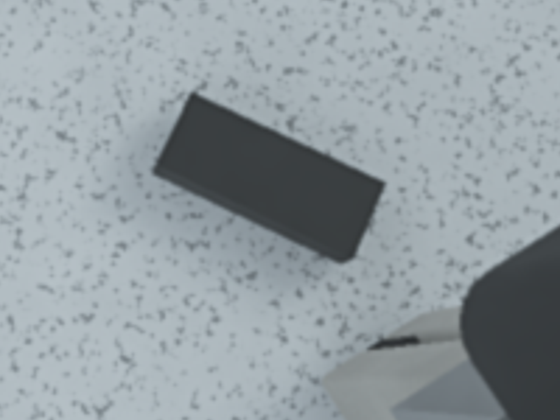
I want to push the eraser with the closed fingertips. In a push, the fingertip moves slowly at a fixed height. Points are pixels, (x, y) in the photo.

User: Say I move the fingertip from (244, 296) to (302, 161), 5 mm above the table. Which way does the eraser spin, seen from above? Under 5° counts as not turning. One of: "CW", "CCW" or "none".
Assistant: CCW
